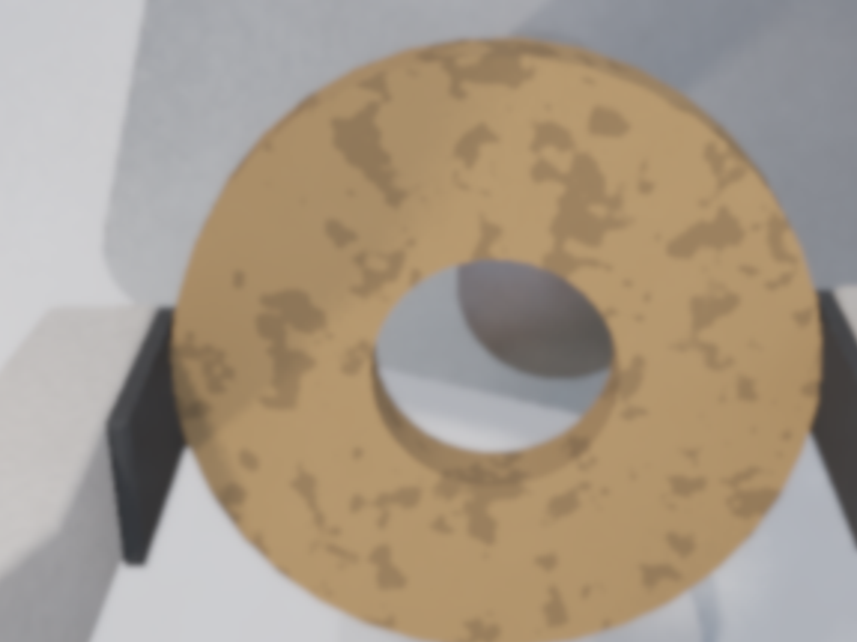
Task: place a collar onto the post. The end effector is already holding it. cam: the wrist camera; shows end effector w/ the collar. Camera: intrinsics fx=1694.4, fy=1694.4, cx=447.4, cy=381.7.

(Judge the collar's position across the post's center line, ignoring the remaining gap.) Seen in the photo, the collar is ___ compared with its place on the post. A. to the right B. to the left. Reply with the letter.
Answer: B

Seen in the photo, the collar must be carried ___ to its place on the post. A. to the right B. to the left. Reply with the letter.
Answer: A

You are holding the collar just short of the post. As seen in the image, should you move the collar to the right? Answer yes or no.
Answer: Yes
